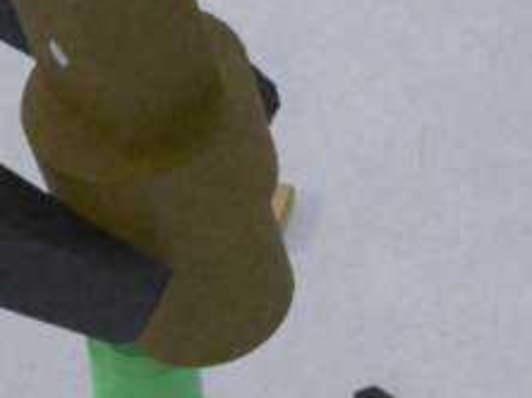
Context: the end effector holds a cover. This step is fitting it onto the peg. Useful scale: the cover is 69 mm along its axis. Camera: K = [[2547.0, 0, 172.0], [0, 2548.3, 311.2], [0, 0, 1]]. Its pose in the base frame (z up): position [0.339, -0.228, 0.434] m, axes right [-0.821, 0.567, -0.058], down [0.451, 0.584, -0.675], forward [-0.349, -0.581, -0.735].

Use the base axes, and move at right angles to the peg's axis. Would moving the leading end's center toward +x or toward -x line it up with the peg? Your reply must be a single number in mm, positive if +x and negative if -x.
7.9
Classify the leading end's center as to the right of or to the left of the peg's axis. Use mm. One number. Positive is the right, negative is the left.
9.2
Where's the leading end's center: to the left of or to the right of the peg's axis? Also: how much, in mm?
Right, 9.2 mm
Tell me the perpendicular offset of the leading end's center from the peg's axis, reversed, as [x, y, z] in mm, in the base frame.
[7.9, -4.7, 0.0]
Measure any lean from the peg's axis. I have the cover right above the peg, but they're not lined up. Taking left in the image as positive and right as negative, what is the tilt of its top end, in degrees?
10°
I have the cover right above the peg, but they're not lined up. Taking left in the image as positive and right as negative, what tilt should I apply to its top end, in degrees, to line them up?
-10°
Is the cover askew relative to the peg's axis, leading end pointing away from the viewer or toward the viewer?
Away
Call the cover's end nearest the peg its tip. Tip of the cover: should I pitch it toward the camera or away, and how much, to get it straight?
Toward, 5°
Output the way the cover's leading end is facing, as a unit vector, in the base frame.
[-0.19, 0.01, -0.98]
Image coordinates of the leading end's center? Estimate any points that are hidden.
[207, 296]
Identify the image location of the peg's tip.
[141, 326]
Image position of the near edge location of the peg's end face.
[143, 357]
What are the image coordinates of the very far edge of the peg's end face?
[139, 296]
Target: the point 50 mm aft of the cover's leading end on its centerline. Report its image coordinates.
[118, 45]
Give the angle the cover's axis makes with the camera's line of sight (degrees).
39 deg
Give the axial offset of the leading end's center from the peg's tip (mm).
4.7 mm
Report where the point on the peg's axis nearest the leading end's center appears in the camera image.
[139, 302]
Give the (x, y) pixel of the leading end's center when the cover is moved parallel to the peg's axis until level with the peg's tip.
[209, 320]
